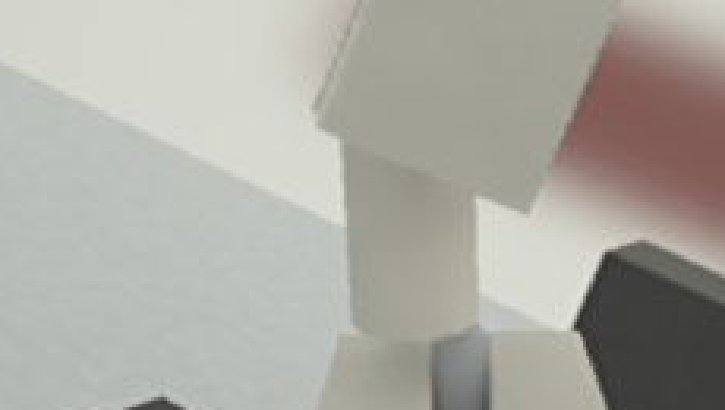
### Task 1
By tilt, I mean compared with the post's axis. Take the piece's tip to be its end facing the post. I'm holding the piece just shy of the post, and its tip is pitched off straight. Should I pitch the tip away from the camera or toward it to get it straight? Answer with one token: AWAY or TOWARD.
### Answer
TOWARD
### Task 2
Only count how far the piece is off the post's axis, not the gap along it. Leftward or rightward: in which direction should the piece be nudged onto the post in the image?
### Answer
Rightward
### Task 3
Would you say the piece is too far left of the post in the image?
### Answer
Yes
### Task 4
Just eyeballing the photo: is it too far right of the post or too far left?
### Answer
It's too far left.
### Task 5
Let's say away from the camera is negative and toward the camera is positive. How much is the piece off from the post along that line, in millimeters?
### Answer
+2.1 mm
